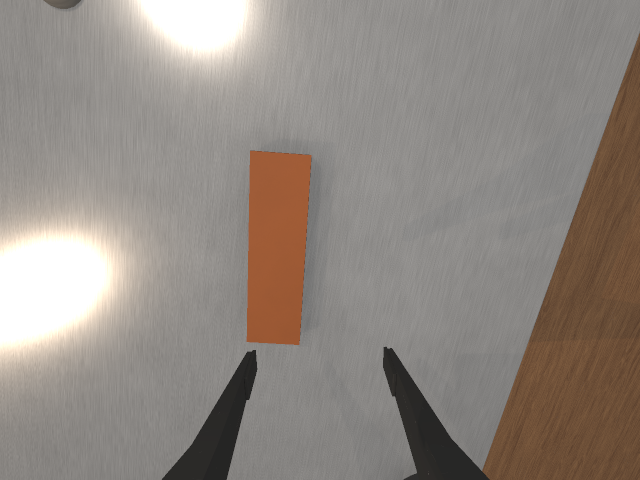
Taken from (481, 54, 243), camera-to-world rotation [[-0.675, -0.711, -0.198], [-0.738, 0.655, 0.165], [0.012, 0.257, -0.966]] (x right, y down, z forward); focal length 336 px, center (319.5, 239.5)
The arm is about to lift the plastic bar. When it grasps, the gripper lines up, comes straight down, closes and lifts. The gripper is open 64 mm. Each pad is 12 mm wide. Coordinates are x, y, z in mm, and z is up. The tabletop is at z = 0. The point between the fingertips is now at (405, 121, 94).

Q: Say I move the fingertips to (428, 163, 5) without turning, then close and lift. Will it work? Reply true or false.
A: false

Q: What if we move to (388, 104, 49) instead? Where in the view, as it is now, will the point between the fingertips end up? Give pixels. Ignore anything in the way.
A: (356, 316)

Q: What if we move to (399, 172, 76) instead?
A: (261, 397)

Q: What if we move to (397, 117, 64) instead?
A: (332, 332)
